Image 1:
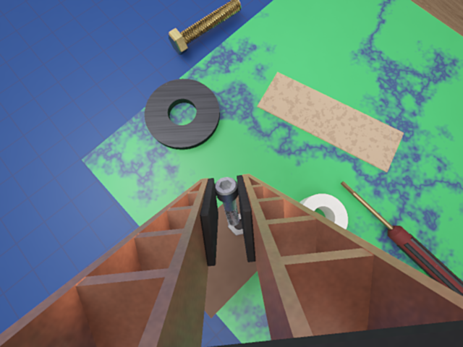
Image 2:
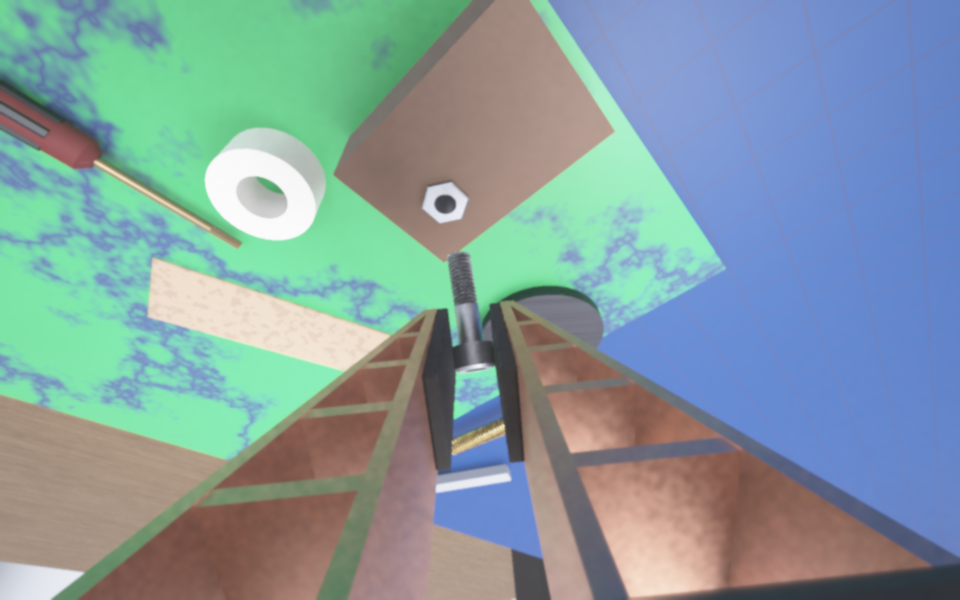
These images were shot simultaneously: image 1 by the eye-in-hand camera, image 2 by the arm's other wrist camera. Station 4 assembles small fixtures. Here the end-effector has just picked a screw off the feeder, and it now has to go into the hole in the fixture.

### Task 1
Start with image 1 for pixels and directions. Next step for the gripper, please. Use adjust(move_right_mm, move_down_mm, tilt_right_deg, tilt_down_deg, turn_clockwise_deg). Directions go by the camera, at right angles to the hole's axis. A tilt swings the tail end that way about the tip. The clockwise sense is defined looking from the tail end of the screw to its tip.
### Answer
adjust(3.3, 1.8, 7, 29, 0)
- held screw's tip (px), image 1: (233, 220)
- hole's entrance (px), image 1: (238, 224)
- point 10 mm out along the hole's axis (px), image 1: (239, 224)
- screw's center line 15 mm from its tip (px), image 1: (229, 203)
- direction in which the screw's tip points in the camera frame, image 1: [0.12, 0.67, 0.73]
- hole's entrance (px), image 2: (445, 204)
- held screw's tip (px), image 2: (458, 255)
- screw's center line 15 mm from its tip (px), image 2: (467, 315)
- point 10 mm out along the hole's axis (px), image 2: (445, 224)
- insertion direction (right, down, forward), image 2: [-0.05, -0.69, 0.72]
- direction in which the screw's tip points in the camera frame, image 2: [-0.15, -0.95, 0.27]
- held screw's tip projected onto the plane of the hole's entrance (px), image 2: (457, 210)
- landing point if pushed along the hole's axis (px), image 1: (233, 221)

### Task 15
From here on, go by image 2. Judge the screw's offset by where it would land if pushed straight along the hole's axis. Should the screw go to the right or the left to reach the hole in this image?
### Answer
The left
